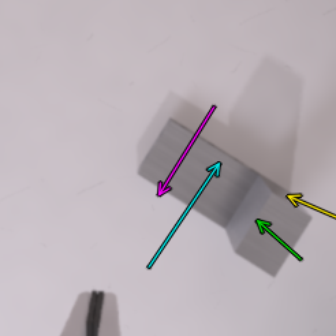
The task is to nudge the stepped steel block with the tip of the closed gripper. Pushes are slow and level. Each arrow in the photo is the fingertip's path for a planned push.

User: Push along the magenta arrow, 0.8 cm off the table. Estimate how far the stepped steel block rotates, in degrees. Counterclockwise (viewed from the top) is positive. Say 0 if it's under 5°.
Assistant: 44
